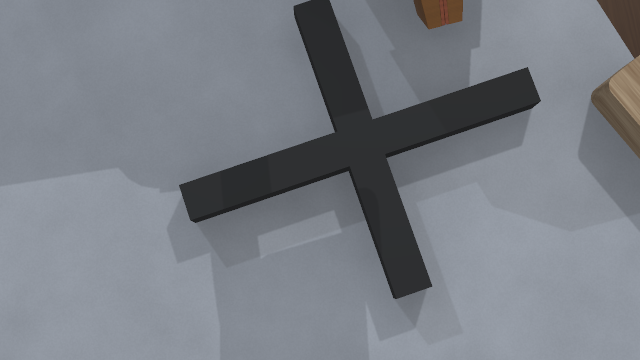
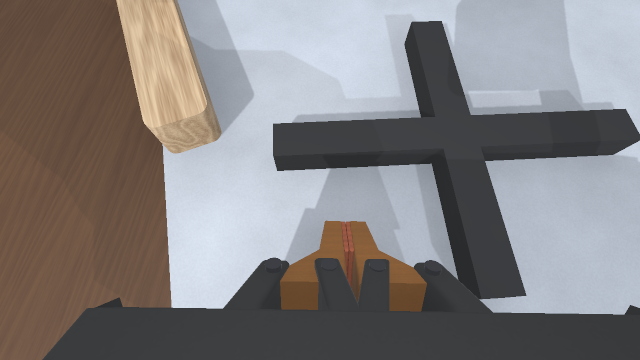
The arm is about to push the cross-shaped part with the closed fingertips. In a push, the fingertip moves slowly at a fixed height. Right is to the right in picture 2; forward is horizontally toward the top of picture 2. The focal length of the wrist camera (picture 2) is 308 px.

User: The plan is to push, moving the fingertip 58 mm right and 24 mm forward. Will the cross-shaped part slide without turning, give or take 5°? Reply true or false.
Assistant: false

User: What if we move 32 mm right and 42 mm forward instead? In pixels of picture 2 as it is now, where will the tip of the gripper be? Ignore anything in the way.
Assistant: (416, 143)

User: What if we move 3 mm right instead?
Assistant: (351, 241)

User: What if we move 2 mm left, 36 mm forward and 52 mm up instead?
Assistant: (351, 57)

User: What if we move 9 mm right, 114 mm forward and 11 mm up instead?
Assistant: (357, 0)
